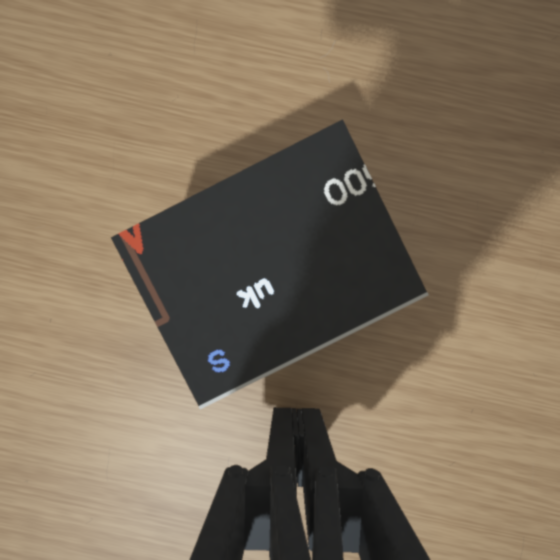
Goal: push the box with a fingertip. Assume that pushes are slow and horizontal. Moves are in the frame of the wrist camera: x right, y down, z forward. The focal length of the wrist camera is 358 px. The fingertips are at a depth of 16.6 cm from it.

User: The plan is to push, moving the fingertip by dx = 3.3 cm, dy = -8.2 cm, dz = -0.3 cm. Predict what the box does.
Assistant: It slides, and turns counterclockwise by about 25° (seen from above).

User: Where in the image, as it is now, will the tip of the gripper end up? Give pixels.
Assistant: (367, 254)

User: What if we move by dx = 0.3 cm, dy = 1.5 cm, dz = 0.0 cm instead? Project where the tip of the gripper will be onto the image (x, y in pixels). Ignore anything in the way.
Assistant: (302, 463)
